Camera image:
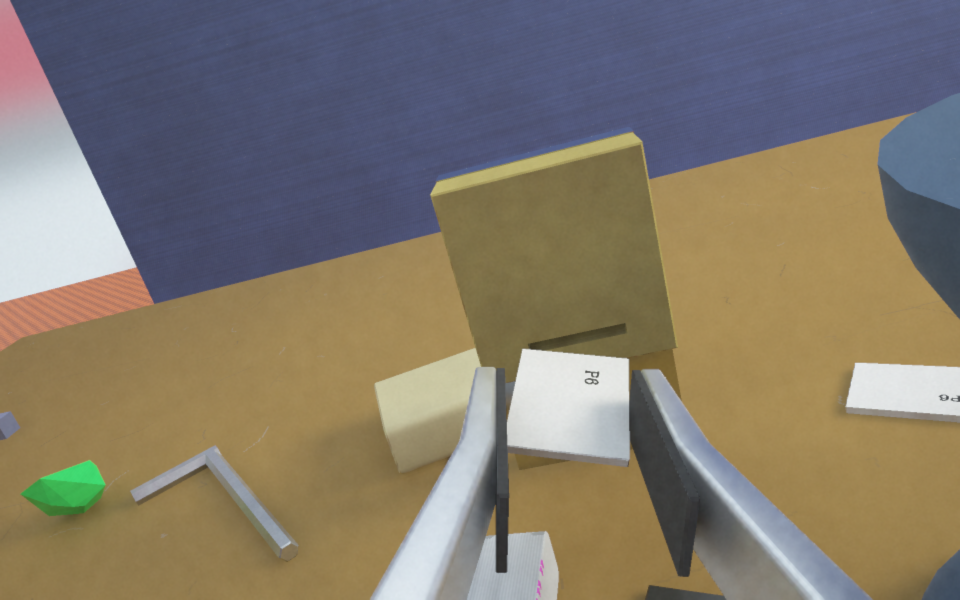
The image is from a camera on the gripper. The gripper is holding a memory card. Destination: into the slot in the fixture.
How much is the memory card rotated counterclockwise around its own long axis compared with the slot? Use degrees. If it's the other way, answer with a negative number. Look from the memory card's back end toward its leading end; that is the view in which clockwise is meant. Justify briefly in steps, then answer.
Across its leading end, its midline runs from (522, 352) to (627, 362)
Matched to the slot, that would run from (524, 363) to (627, 350)
So it's rolled about 15° clockwise
So: -15
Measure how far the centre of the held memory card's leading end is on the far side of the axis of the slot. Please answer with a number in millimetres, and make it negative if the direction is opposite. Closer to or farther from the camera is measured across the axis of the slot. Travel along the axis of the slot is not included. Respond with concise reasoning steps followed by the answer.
Leading end at (574, 357), slot at (577, 338)
Gap along the axis ≈ 14.3 mm
Pushed straight in, it lands at (570, 330)
Its miss has a component of 8.7 px towards the camera
Scale that way ≈ 3.62 px/mm
Offset = 8.7 / 3.62 = 2.4 mm
So: -2.4
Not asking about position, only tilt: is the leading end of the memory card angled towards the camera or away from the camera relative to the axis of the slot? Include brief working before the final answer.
If it were straight, the memory card would be seen about 27° from end-on
It's seen about 36° from end-on
Its back end leans 36 - 27 = 9° away from the camera, so its leading end points towards the camera
So: Towards
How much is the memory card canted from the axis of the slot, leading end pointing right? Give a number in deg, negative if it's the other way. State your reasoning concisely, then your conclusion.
Leading end at (574, 357)
30 mm back along its center line: (565, 449)
If it were straight, that would be at (586, 429)
The difference has a component of 24.6 px left
At about 5.27 px/mm, that's 24.6 / 5.27 = 4.7 mm
Its back end leans asin(4.7 / 30) = 9° that way, so its leading end points right
So: +9
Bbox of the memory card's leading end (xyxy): [522, 348, 628, 365]
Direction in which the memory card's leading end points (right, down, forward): [0.18, -0.52, 0.84]
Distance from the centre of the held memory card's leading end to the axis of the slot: 2.8 mm
